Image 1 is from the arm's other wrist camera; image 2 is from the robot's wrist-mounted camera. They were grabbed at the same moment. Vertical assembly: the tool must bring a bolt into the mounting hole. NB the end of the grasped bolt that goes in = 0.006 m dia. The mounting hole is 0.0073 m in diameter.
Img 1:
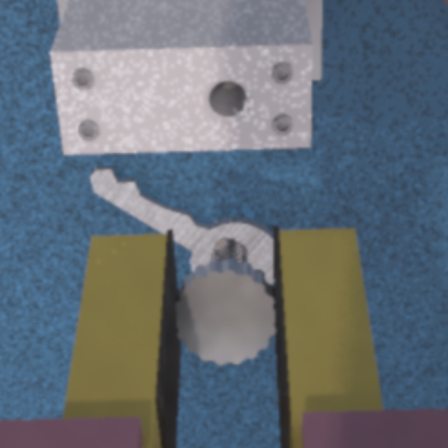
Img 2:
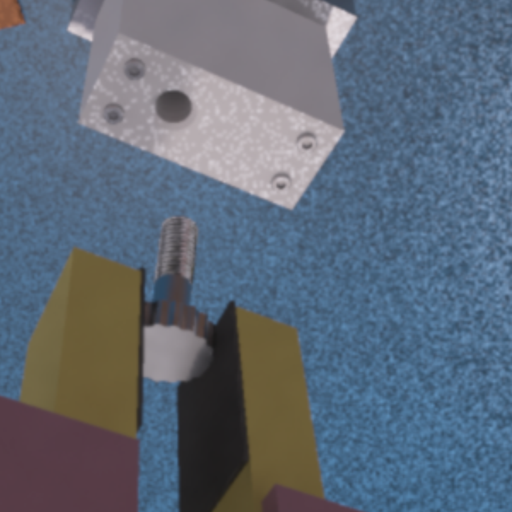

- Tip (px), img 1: [229, 253]
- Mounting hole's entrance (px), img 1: [227, 101]
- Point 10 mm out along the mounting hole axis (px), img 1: [227, 124]
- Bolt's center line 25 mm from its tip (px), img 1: [225, 318]
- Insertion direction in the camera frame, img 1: [0.00, -0.58, 0.82]
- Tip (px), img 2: [180, 227]
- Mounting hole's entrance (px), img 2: [173, 109]
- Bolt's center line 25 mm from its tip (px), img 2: [165, 354]
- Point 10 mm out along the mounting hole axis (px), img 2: [171, 137]
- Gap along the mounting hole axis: 45.0 mm
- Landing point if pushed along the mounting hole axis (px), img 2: [184, 85]
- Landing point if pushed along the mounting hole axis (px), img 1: [229, 129]

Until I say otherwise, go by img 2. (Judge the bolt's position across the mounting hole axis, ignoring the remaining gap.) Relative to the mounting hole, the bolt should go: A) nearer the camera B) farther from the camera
B

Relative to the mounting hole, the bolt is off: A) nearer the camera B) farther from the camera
A

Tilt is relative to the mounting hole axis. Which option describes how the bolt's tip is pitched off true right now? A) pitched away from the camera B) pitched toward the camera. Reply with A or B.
B

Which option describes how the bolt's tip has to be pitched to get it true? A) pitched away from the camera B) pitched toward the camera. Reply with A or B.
A

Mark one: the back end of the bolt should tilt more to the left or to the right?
right

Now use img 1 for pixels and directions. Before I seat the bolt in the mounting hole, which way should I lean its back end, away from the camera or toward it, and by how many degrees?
Away from the camera, by 11 degrees.

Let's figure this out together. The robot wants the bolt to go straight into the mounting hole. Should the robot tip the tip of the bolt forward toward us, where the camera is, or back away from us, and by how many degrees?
Forward toward us, 11 degrees.
